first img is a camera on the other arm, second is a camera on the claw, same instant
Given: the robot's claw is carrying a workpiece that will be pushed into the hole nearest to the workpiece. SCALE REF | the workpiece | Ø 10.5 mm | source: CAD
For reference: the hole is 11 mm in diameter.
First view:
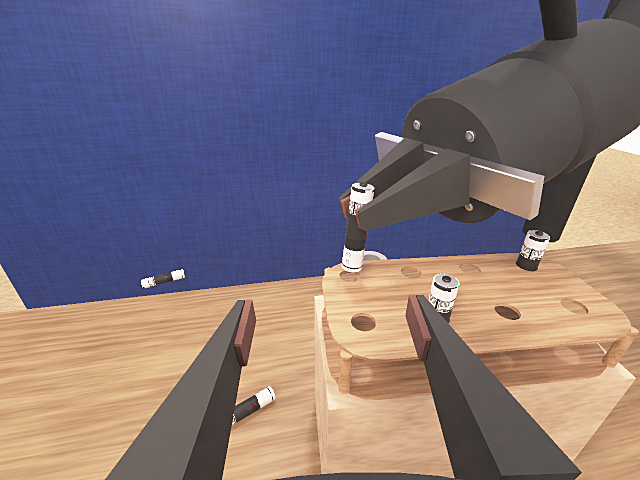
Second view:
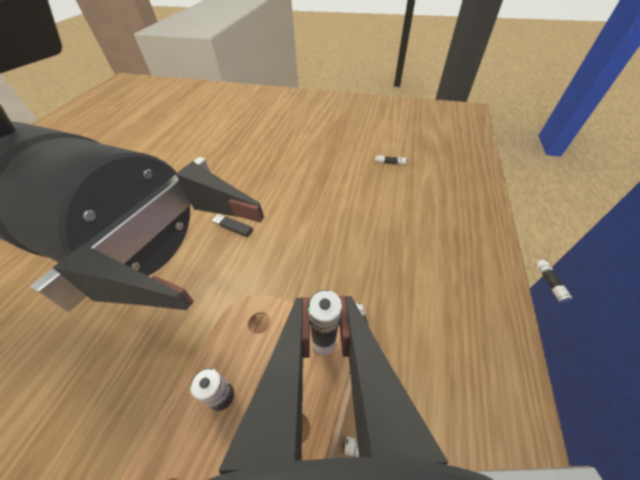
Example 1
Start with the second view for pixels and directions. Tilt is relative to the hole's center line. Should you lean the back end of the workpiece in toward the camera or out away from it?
away

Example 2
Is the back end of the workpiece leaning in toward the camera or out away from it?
toward

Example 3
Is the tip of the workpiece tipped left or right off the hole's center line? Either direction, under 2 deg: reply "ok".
ok

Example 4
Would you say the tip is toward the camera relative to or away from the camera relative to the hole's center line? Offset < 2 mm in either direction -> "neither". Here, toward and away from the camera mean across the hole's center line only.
neither
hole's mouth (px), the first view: [349, 275]
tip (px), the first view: [351, 267]
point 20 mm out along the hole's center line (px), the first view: [351, 243]
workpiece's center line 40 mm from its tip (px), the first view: [362, 194]
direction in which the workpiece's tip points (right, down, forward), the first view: [-0.09, 0.90, 0.43]
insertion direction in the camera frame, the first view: [-0.02, 0.87, 0.49]
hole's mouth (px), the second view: [324, 345]
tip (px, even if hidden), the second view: [323, 342]
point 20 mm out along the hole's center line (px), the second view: [324, 328]
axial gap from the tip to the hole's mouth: 5 mm
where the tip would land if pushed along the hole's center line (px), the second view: [324, 347]
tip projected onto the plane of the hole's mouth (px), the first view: [351, 275]
